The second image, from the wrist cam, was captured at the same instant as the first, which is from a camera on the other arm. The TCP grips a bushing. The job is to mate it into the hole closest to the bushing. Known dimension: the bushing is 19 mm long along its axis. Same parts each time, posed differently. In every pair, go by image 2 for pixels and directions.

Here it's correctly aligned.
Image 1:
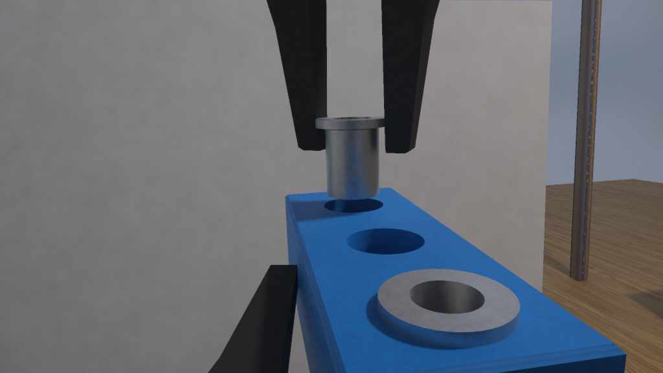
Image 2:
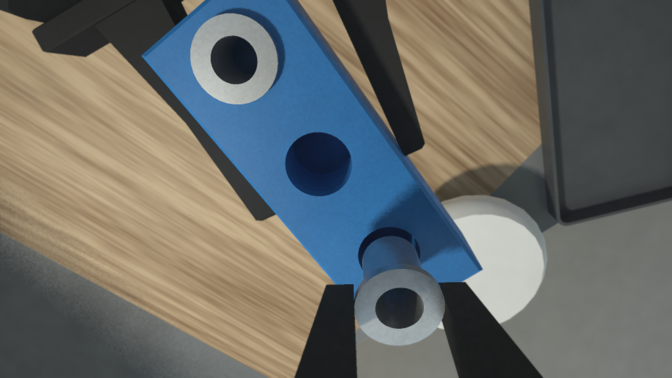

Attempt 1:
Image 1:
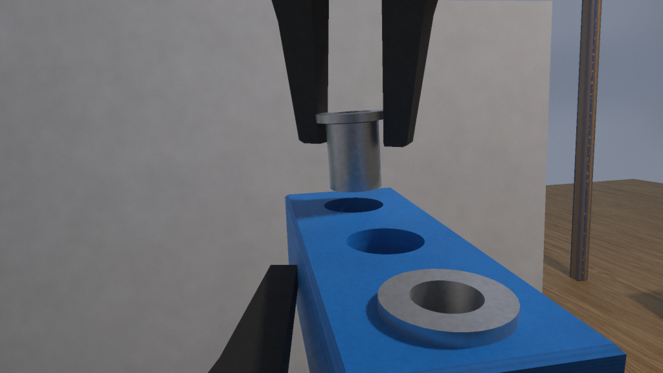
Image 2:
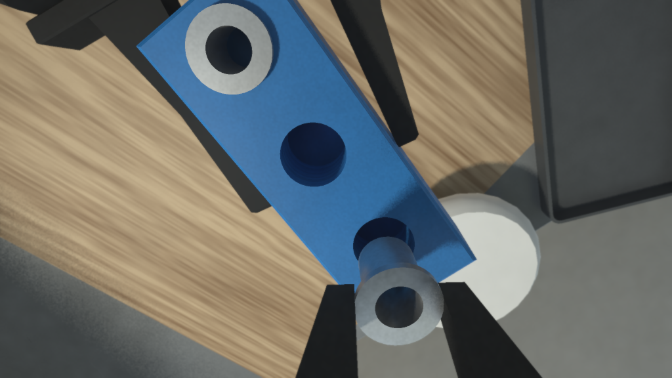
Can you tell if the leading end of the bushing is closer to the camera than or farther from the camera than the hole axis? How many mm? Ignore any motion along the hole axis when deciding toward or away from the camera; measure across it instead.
Farther, 2 mm

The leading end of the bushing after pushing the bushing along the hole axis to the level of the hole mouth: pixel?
[384, 253]

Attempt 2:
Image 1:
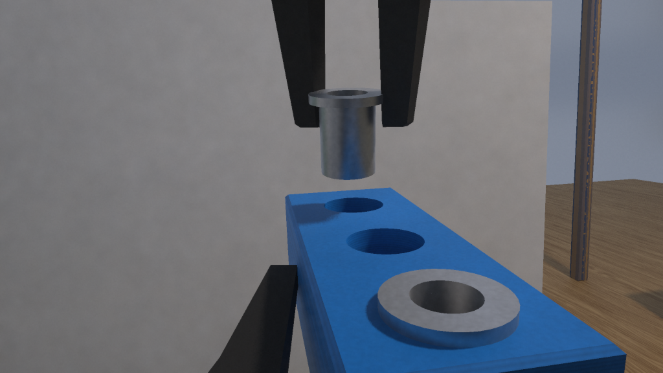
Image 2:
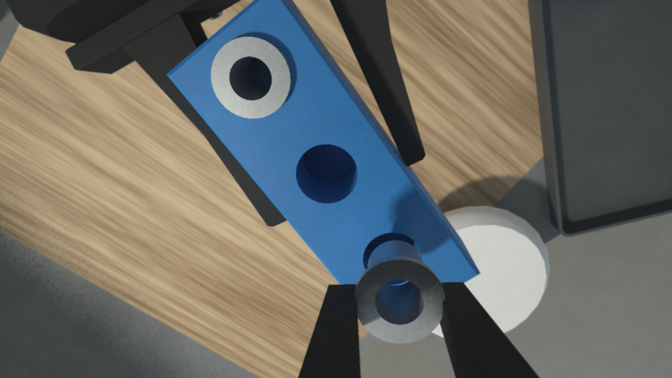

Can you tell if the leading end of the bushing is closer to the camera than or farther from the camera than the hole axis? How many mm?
Closer, 3 mm

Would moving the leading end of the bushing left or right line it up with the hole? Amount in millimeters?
Left, 1 mm

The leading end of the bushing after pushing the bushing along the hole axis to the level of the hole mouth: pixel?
[392, 249]

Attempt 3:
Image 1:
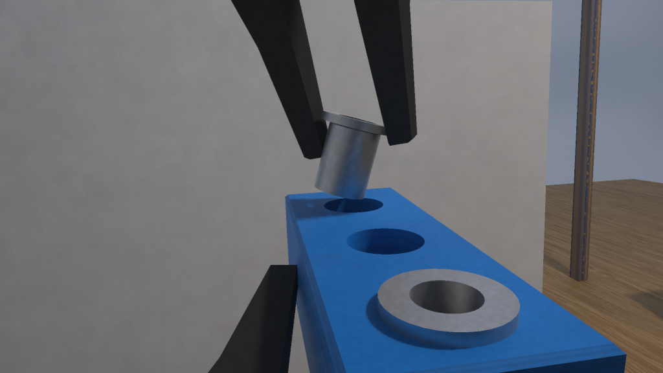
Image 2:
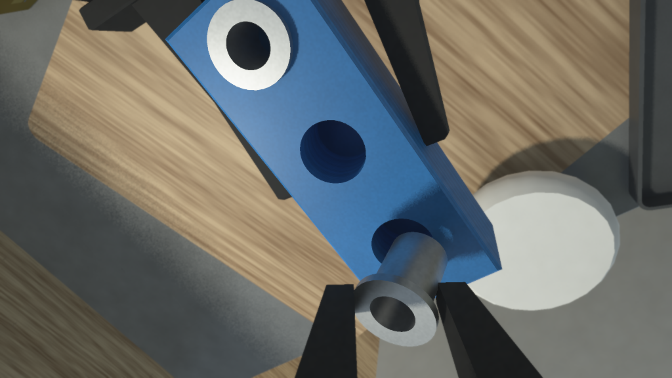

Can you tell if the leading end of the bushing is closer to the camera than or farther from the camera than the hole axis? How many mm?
0 mm

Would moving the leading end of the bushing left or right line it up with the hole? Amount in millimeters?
Left, 4 mm

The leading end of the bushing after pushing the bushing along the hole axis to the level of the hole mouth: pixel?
[419, 247]
